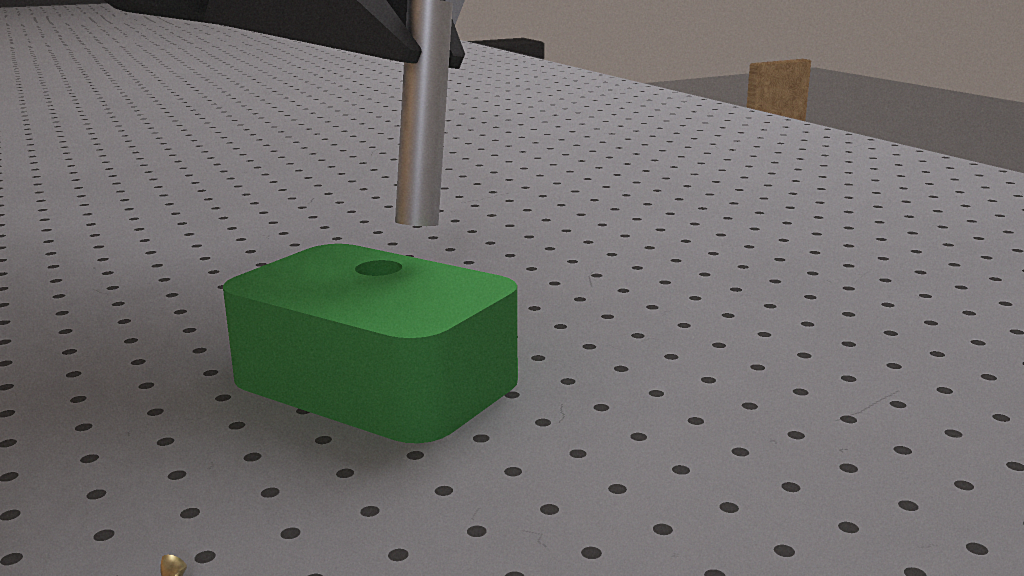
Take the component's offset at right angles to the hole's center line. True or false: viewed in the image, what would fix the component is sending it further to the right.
False

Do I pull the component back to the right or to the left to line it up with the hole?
left

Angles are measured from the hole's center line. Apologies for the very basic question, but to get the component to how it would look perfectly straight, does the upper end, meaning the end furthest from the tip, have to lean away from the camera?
No

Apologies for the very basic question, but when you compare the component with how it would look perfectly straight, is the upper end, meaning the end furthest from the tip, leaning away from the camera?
Yes

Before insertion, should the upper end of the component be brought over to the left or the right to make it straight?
left

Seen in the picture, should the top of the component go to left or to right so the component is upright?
left

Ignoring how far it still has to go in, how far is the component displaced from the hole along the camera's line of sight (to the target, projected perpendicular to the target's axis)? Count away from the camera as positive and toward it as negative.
+1.6 mm

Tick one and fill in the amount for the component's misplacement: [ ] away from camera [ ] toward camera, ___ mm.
Away from camera, 1.6 mm

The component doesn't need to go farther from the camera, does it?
No, it doesn't.
